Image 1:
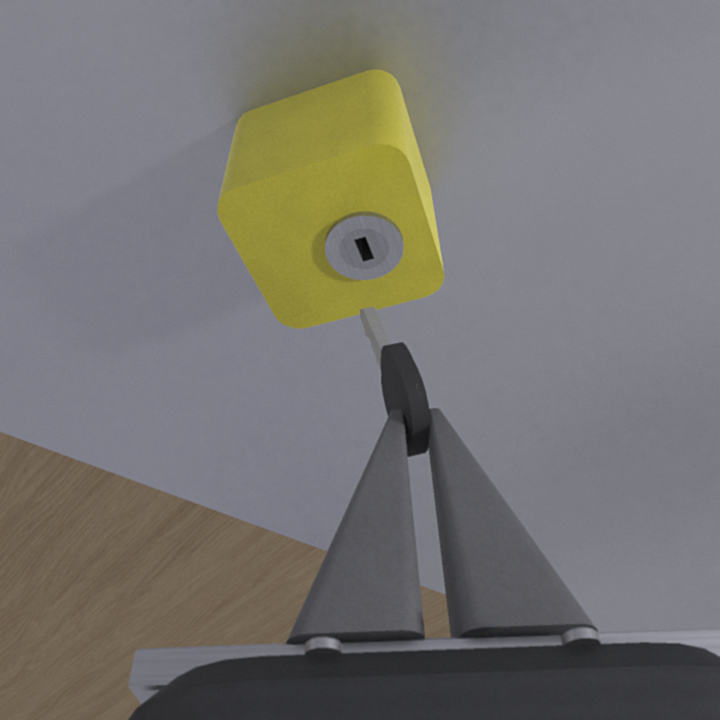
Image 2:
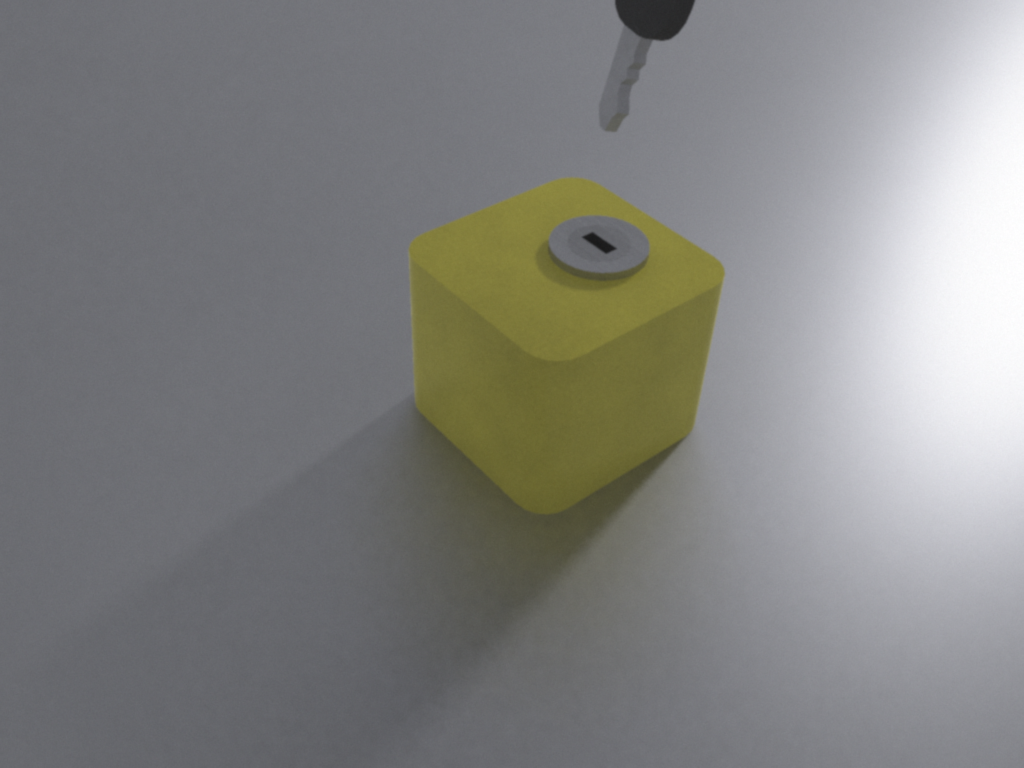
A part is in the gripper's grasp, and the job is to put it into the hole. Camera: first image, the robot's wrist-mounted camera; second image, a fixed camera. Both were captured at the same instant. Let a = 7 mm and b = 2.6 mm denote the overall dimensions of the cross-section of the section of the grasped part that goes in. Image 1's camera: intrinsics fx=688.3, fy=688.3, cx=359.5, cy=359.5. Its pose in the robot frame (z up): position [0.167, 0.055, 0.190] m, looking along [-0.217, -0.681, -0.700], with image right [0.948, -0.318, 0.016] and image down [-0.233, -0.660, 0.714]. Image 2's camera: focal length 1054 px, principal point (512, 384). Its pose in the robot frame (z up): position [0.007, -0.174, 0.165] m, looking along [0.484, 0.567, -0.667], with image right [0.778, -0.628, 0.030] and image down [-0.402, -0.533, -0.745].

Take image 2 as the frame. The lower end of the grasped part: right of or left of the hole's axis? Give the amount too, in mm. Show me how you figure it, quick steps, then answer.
Tip at (607, 129), hole at (599, 243)
Gap along the axis ≈ 25.3 mm
Pushed straight in, it lands at (596, 241)
Its miss has a component of 2.6 px left
Scale that way ≈ 4.92 px/mm
Offset = 2.6 / 4.92 = 0.5 mm
So: 0.5 mm left
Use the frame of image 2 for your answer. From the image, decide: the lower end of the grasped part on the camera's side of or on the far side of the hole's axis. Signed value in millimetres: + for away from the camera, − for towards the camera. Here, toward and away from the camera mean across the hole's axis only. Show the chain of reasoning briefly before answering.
Image 2: tip at (607, 129), hole at (599, 243)
Image 1: tip at (365, 311), hole at (364, 249)
Let g be the gap along the axis, d the offset away from image 2's camera, and s the offset to the right in image 2
s ≈ -0.5 mm
In image 2 it looks 21.2 mm out along the axis: 0.83 g + 0.56 d = 21.2
In image 1 it looks 14.5 mm out along the axis: 0.59 g - 0.7 d + 0.39 s = 14.5
Solving: g = 25.3 mm, d = 0.3 mm
So: 0.3
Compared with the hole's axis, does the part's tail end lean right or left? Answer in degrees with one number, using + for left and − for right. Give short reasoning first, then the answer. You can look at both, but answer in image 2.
Tip at (607, 129)
20 mm back along its center line: (641, 24)
If it were straight, that would be at (618, 25)
The difference has a component of 23.3 px right
At about 5.69 px/mm, that's 23.3 / 5.69 = 4.1 mm
Its tail end leans asin(4.1 / 20) = 12° that way, so its tip points left
So: -12
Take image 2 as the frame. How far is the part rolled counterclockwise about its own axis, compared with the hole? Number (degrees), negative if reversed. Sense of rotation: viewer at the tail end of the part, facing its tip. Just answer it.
-18
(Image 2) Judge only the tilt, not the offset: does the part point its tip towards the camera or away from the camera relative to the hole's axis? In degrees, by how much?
9 degrees towards
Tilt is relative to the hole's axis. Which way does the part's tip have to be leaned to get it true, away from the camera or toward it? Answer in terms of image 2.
Away
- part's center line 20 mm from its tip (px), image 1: (390, 368)
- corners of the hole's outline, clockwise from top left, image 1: (353, 239), (365, 236), (374, 258), (363, 261)
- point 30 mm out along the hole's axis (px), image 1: (366, 327)
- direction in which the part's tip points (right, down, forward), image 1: [-0.26, -0.66, 0.70]
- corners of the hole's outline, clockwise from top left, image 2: (581, 237), (592, 232), (617, 248), (606, 254)
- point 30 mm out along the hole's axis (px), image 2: (613, 107)
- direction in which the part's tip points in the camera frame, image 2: [-0.25, 0.80, 0.55]
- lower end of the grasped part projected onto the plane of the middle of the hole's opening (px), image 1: (363, 247)
